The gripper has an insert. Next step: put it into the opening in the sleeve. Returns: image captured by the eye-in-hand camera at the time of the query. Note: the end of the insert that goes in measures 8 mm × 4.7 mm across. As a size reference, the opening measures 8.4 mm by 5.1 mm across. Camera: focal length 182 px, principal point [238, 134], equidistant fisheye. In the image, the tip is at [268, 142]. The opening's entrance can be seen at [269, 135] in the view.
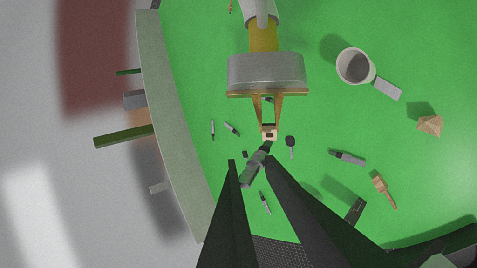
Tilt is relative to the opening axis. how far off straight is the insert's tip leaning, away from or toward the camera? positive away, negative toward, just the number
-5.8°

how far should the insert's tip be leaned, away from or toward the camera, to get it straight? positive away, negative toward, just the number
+5.8°

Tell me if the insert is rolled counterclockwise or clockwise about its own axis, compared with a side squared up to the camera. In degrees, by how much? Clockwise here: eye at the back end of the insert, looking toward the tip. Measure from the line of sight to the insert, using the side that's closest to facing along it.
Hard to tell from this view: somewhere between 20.0 degrees counterclockwise and 54.0 degrees counterclockwise. I'd look again from closer, or from another side.

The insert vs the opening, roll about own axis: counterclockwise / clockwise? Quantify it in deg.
Unclear from this view: somewhere between 12.0 degrees clockwise and 21.0 degrees counterclockwise. I'd look again from closer, or from another side.

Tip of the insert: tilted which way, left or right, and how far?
17.6° to the right

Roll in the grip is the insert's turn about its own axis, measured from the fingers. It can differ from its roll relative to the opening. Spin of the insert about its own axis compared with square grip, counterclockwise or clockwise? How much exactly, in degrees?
Can't tell exactly from this view: probably between 2.0 degrees clockwise and 31.0 degrees counterclockwise. A closer look or another angle would help.
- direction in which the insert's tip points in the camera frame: [0.41, -0.41, 0.82]

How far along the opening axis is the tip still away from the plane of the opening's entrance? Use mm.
Can't tell exactly from this far: probably 6 to 27 mm. A closer look would help.
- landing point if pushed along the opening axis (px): [268, 136]
